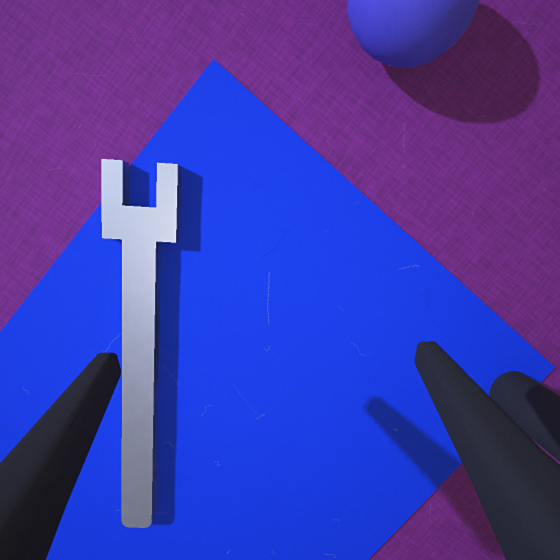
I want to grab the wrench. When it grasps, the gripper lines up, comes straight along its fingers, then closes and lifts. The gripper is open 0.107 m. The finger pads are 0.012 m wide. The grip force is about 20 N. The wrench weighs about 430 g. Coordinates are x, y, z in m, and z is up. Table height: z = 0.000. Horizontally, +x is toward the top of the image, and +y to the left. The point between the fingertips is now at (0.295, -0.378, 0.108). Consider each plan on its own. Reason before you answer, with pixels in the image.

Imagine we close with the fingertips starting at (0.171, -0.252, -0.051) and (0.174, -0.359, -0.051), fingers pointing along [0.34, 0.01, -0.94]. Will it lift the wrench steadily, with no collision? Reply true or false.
Open fingertips: (107, 440) and (244, 434)
Their height above the table: -0.051 m
Way in: a finger hits the table at (244, 508).
Answer: false

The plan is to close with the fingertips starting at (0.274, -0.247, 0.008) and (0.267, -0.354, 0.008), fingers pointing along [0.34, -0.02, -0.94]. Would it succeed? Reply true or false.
Open fingertips: (49, 337) and (228, 345)
Their height above the table: 0.008 m
Way in: clear.
The fingers overlap it by 0.005 m from their tips.
Width at the pads: 0.018 m
Once gripped, the pads press on it head-on.
Weight: about 430 g
Center of mass: (140, 338)
The pads can hold that.
Answer: true

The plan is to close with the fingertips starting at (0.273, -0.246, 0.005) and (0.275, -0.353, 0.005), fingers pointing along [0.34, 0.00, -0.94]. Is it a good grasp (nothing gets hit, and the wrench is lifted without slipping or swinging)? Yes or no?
Open fingertips: (49, 335) and (227, 331)
Their height above the table: 0.005 m
Way in: clear.
The fingers overlap it by 0.008 m from their tips.
Width at the pads: 0.019 m
Once gripped, the pads press on it head-on.
Weight: about 430 g
Center of mass: (140, 338)
The pads can hold that.
Answer: Yes

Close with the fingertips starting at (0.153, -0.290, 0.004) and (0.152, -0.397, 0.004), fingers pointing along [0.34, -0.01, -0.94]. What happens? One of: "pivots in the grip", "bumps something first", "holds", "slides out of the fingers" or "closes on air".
Open fingertips: (136, 510) and (298, 508)
Their height above the table: 0.004 m
Way in: a finger hits the wrench at (132, 527).
Answer: bumps something first

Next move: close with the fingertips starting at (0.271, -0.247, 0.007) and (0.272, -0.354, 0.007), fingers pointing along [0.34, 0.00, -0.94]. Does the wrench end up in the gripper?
Open fingertips: (50, 341) and (229, 336)
Their height above the table: 0.007 m
Way in: clear.
The fingers overlap it by 0.006 m from their tips.
Width at the pads: 0.019 m
Once gripped, the pads press on it about 5° from head-on.
Weight: about 430 g
Center of mass: (140, 338)
The pads can hold that.
Answer: Yes

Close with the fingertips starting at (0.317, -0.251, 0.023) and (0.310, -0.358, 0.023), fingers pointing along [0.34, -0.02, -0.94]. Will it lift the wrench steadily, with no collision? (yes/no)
Open fingertips: (35, 268) and (232, 279)
Their height above the table: 0.023 m
Way in: clear.
Between the pads: nothing. They close 0.011 m short of it.
Answer: no
